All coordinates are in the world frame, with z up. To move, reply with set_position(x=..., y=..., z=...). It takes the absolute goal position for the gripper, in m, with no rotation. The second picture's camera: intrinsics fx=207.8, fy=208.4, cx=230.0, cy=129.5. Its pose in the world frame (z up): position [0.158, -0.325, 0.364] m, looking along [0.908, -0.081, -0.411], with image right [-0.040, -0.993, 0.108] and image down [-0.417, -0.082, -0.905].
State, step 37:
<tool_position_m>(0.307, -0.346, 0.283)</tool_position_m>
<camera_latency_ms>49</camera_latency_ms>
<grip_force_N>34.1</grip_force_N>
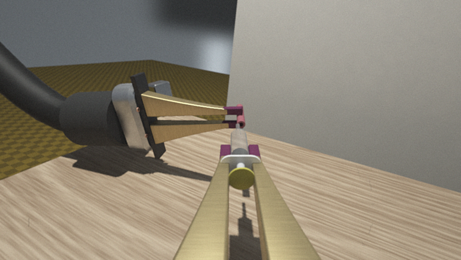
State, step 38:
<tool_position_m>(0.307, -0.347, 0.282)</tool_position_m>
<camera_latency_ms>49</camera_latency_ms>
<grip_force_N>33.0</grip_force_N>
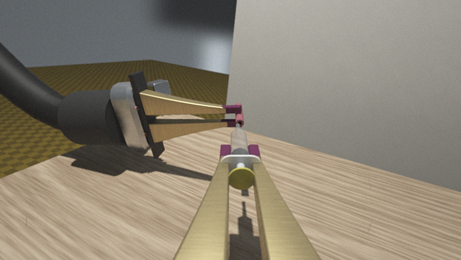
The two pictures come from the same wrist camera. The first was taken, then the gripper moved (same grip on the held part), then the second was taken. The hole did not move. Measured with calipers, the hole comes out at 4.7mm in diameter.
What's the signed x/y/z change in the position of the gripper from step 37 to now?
(0.000, -0.001, -0.001)
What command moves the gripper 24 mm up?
set_position(x=0.307, y=-0.347, z=0.306)
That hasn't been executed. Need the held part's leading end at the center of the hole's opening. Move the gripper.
set_position(x=0.316, y=-0.350, z=0.281)
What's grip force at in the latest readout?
33.0 N
